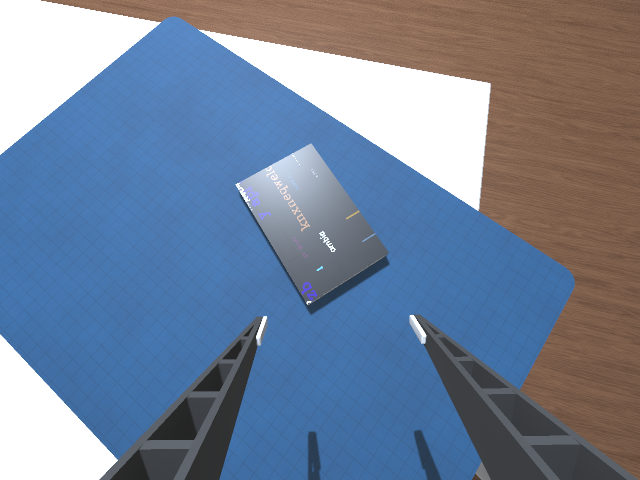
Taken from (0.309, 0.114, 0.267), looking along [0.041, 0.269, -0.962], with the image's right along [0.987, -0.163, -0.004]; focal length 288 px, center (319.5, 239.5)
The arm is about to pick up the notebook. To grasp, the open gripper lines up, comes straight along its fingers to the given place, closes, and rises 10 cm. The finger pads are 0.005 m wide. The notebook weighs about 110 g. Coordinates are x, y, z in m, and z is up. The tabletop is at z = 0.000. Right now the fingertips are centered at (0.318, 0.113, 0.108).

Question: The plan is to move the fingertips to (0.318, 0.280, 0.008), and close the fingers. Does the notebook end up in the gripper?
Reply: No
